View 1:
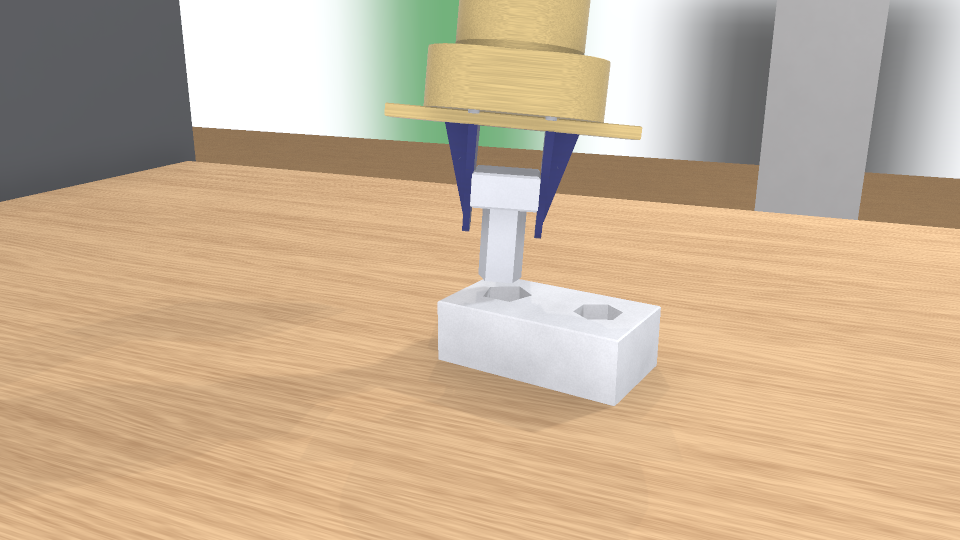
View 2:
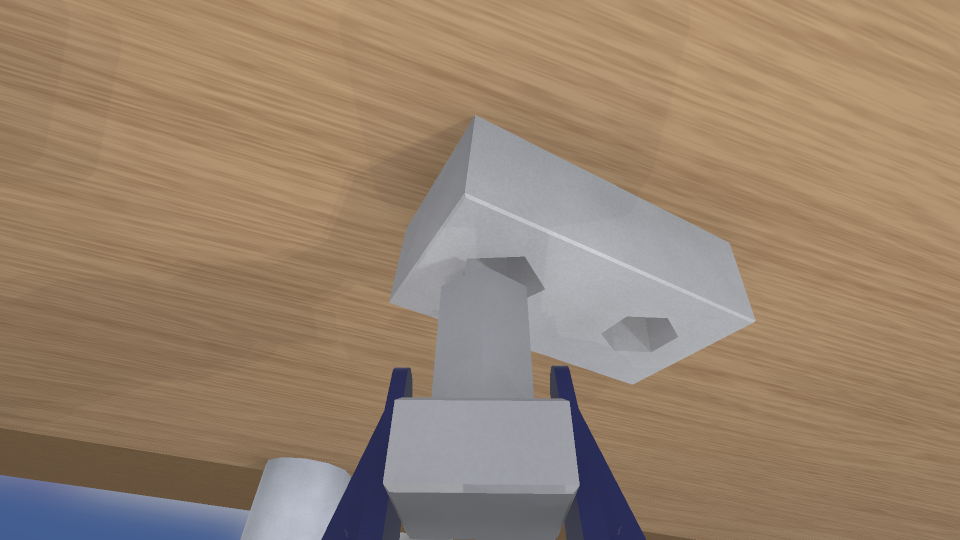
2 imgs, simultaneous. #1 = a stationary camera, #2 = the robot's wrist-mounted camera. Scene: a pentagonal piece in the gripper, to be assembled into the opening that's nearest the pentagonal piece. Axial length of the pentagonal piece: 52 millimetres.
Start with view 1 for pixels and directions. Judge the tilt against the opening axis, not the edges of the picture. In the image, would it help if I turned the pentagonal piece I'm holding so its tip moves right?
Yes
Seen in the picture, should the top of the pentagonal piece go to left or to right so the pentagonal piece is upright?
left
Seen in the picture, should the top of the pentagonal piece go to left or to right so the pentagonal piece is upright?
left
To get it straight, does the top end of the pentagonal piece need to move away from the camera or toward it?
Toward
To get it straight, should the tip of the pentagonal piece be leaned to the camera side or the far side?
Lean it 3° to the far side.
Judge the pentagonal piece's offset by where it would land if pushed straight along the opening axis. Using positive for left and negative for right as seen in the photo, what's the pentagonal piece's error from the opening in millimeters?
+3.7 mm
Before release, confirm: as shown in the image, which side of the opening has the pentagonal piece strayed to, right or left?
Left
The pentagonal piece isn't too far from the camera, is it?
Yes, it is.
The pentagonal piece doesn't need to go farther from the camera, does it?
No, it doesn't.
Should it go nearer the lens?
Yes
